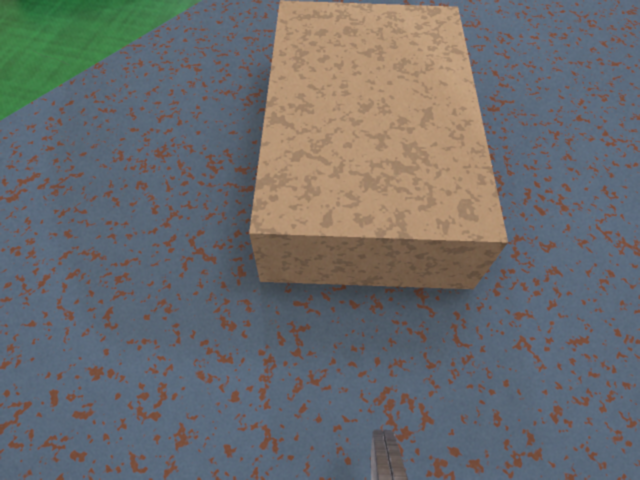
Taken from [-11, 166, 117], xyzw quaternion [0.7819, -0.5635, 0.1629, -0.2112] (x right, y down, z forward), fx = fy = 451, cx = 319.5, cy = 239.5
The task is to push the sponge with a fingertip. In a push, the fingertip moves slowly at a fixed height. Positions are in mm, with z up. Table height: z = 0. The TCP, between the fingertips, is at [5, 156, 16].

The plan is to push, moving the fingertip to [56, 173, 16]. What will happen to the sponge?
It slides along with almost no turn.

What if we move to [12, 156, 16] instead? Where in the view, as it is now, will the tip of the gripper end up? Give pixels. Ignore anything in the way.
[389, 408]

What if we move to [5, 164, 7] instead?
[344, 435]

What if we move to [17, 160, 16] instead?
[377, 380]
